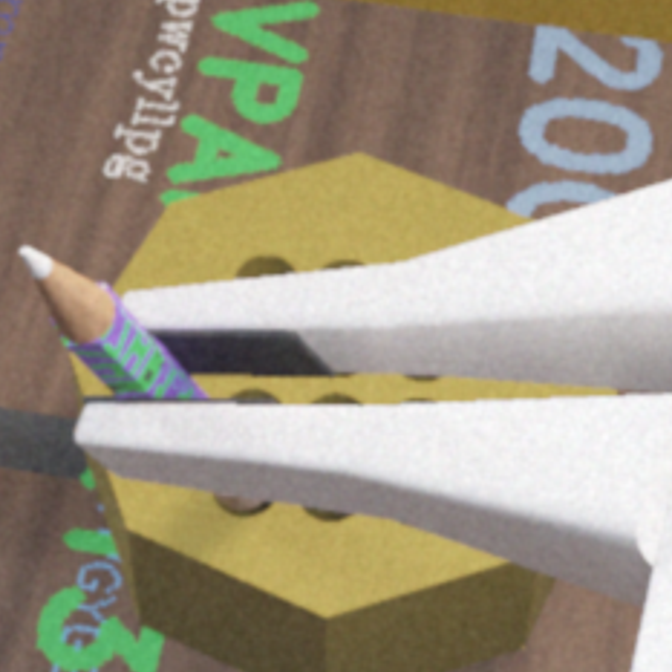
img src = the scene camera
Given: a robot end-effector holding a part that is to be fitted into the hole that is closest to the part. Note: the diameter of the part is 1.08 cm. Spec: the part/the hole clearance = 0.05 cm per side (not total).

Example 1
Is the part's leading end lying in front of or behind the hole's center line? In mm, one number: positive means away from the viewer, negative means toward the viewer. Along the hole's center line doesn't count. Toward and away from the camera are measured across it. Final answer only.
+0.2

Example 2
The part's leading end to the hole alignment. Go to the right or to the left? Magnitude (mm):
0.1 mm left

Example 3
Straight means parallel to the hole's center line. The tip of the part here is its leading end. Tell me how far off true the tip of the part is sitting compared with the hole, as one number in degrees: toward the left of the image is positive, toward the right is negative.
-17°

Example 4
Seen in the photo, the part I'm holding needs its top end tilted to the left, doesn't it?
No

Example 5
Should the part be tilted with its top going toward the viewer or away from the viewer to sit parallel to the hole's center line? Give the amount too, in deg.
10 deg away
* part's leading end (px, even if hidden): [246, 482]
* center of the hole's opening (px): [245, 488]
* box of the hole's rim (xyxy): [212, 459, 278, 517]
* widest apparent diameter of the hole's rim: 67 px
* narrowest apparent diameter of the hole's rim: 58 px
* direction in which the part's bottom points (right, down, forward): [0.28, 0.43, 0.86]
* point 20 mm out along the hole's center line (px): [242, 427]
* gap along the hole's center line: 1.6 mm
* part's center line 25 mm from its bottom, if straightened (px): [242, 405]
